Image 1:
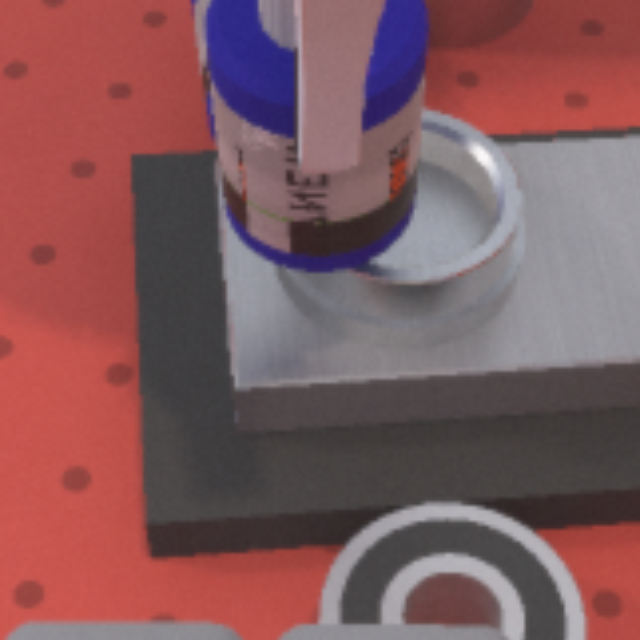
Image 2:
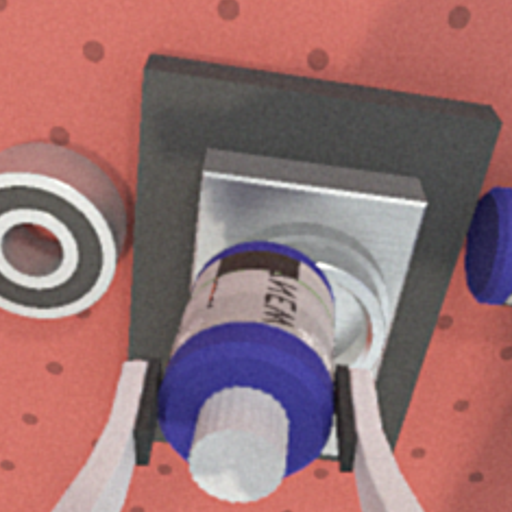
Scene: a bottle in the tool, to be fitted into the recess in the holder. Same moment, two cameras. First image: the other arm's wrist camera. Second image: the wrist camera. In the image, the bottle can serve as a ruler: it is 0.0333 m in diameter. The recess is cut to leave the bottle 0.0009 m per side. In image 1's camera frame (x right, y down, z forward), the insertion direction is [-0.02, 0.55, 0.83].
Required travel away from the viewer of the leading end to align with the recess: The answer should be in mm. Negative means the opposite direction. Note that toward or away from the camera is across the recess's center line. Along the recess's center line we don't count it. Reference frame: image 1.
+14.7
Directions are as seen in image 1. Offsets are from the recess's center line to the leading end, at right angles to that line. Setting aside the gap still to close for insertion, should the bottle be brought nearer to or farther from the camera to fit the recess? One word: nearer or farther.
farther
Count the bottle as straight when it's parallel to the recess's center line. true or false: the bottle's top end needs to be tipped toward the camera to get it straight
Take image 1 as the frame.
false
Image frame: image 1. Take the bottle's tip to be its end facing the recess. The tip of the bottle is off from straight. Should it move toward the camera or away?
toward
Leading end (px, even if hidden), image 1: (320, 200)
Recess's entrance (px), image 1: (403, 190)
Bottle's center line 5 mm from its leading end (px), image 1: (319, 182)
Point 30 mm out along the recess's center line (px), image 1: (416, 69)
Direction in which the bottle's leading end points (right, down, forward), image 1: [0.02, 0.48, 0.87]
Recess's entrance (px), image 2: (300, 337)
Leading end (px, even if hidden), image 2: (263, 301)
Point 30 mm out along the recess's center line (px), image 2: (303, 413)
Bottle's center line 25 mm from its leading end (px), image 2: (253, 361)
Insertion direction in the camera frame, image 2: [0.00, -0.59, 0.81]
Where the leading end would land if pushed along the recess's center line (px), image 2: (263, 275)
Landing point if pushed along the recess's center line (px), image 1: (318, 244)
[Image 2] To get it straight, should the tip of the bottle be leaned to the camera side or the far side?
Lean it 3° to the camera side.
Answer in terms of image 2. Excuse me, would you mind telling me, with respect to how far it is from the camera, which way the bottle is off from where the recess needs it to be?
Too near the camera
